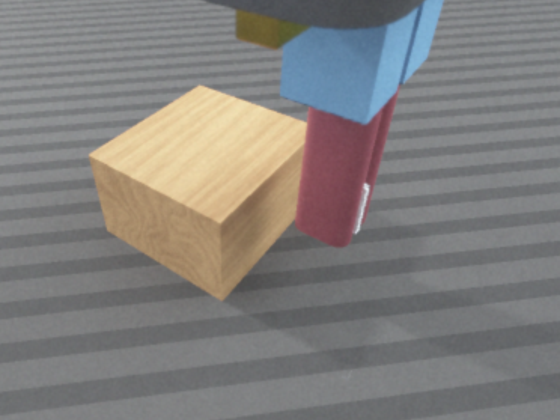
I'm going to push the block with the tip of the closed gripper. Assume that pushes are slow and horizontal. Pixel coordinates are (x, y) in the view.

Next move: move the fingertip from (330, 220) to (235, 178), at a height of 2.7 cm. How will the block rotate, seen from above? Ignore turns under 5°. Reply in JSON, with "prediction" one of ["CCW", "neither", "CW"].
{"prediction": "neither"}
